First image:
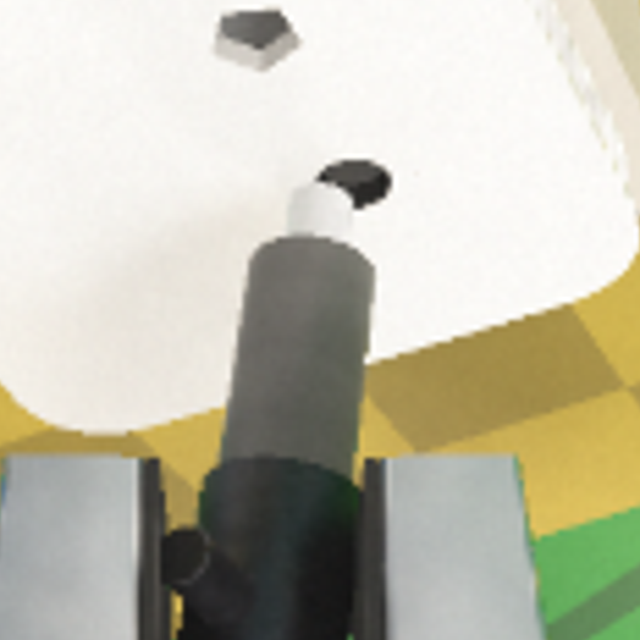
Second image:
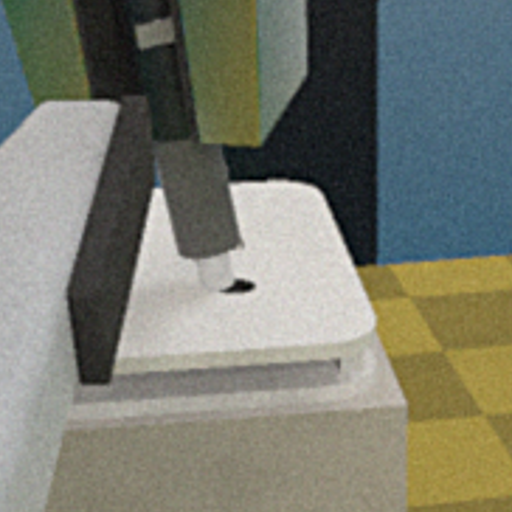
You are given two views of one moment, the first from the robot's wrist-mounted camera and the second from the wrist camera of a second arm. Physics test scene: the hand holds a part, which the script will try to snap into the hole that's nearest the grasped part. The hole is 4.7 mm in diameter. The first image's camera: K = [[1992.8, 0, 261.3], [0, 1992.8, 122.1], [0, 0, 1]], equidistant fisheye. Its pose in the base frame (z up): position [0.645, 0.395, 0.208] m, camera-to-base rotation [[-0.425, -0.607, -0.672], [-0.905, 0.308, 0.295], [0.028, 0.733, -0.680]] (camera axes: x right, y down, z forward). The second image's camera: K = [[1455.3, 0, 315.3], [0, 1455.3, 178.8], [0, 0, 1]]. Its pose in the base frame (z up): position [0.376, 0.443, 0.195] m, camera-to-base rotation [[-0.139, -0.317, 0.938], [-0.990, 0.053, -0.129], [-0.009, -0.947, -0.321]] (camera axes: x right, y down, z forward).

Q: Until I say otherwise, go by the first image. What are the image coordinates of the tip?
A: (321, 201)

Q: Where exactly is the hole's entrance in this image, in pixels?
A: (353, 184)

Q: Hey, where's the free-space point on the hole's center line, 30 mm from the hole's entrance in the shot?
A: (382, 578)

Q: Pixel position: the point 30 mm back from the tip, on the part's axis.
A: (266, 615)

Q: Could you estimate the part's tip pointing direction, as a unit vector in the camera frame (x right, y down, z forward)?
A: [0.13, -0.79, 0.60]

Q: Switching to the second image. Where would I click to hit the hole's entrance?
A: (236, 286)

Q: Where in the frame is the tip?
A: (218, 283)

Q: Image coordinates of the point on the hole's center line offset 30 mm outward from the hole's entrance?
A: (230, 62)

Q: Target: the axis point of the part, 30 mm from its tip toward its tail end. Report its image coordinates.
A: (167, 66)

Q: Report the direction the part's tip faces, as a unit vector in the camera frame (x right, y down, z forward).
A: [0.18, 0.91, 0.36]

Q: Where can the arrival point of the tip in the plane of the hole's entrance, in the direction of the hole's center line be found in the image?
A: (218, 287)

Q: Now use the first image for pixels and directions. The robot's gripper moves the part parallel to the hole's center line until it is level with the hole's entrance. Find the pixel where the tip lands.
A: (321, 195)

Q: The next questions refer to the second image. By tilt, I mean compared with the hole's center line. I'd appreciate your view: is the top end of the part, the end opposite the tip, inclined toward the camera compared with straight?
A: Yes
